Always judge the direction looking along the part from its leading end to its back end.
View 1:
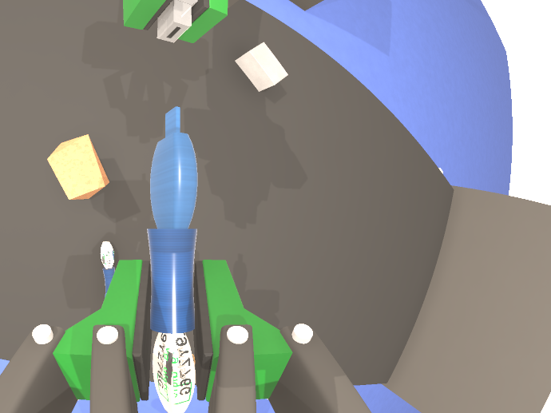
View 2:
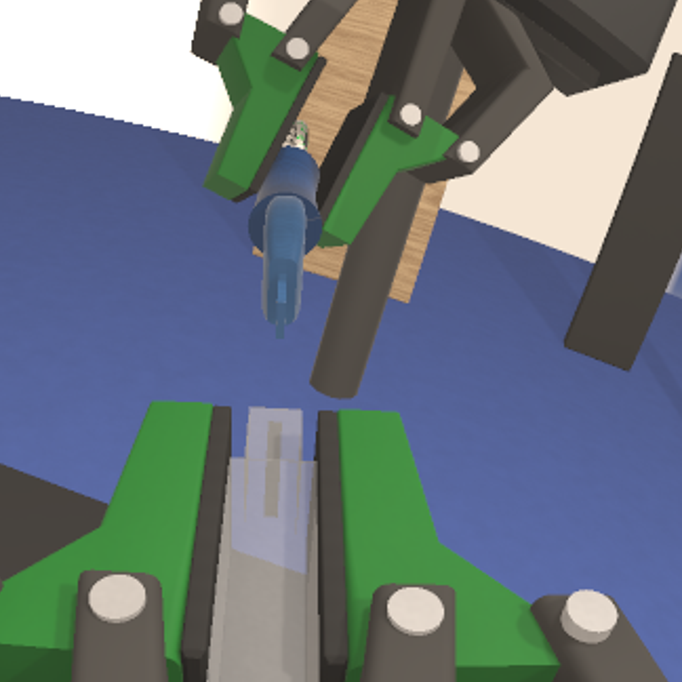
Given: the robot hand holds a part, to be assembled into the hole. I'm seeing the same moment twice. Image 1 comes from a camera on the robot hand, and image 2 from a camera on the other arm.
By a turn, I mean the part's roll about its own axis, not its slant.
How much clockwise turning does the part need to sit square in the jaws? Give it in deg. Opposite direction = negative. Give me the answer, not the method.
27
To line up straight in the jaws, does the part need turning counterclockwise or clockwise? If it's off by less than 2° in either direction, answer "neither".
clockwise
